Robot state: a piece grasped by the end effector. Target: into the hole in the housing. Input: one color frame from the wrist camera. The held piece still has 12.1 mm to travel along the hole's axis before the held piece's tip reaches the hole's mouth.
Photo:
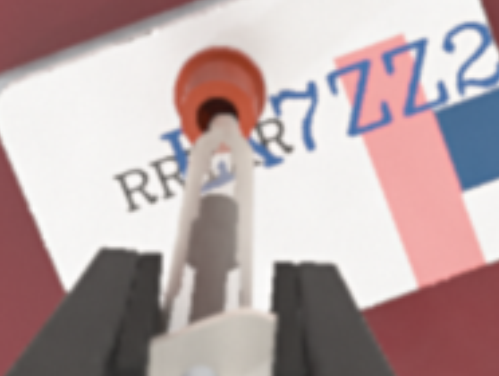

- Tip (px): (224, 128)
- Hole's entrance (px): (217, 117)
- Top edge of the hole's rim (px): (217, 96)
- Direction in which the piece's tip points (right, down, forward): [-0.02, -0.18, 0.98]
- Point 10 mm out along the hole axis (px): (215, 132)
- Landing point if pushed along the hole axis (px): (226, 110)
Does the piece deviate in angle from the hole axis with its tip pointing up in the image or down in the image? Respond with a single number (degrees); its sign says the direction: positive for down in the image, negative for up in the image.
0
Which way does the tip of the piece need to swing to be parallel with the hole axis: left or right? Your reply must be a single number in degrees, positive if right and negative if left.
0
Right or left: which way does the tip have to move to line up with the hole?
Left
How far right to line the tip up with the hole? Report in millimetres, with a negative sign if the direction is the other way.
-1.5
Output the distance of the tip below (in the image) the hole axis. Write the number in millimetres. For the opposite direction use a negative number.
-1.1
